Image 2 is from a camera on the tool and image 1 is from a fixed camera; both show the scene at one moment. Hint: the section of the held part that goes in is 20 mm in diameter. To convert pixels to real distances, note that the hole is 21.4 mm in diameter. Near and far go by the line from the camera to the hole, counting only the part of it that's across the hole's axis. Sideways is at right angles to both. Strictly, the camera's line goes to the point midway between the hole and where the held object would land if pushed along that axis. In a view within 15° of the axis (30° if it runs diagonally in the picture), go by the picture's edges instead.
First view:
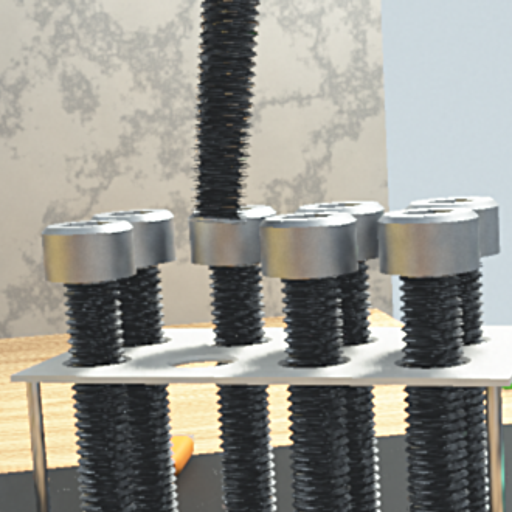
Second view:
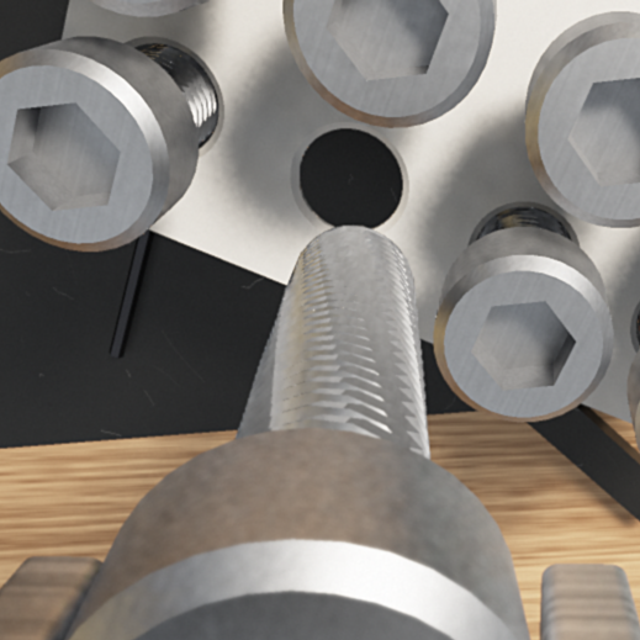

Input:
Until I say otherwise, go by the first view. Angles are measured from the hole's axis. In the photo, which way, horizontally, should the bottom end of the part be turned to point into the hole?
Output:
Right
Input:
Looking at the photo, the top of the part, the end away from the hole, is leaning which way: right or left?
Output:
right
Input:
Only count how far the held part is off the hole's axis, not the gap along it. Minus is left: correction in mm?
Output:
-7.7 mm
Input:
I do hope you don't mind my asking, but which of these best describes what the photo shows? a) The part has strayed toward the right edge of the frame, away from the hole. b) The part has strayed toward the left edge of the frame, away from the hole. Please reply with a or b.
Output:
a
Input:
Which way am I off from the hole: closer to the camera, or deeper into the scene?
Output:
Closer to the camera.
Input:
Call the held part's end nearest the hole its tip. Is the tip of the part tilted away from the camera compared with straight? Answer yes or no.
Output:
no
